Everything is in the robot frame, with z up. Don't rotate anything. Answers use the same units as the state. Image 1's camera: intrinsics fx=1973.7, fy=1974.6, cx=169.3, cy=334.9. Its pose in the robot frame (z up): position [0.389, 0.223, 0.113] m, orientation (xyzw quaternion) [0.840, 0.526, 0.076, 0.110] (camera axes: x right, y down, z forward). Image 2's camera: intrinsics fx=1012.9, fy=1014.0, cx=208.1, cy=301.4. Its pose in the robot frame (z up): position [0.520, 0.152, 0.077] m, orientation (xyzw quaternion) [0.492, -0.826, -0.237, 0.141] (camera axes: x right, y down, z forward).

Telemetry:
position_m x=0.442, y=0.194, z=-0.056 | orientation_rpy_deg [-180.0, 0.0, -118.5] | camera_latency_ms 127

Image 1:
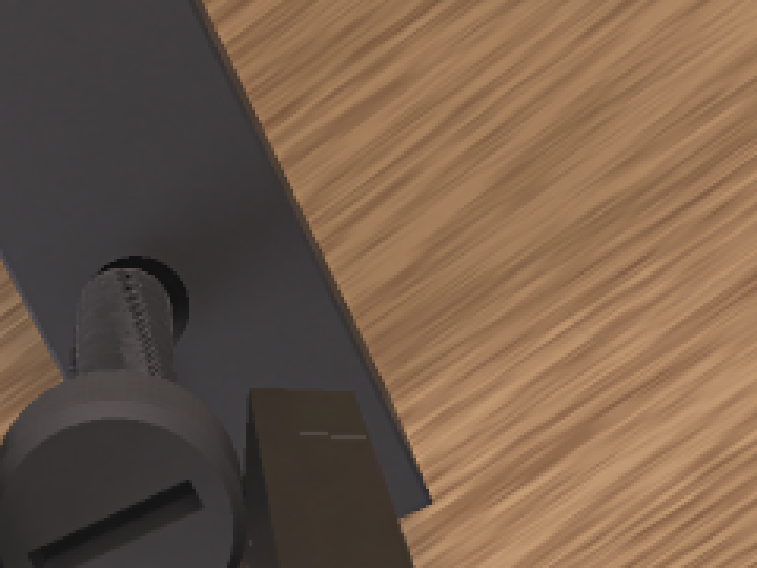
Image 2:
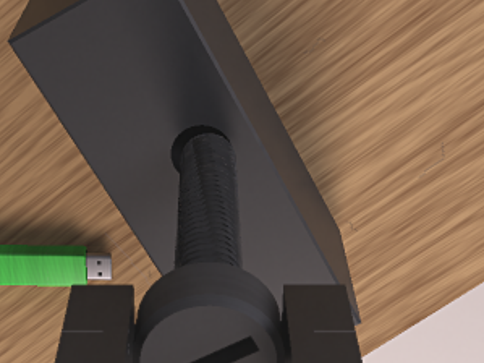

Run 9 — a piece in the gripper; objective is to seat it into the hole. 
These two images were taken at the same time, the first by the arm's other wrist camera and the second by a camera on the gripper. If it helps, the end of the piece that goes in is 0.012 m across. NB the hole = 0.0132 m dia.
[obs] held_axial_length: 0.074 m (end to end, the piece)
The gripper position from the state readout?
x=0.442, y=0.194, z=-0.056
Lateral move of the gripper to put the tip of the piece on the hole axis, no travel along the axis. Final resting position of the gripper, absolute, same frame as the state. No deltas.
x=0.443, y=0.195, z=-0.056
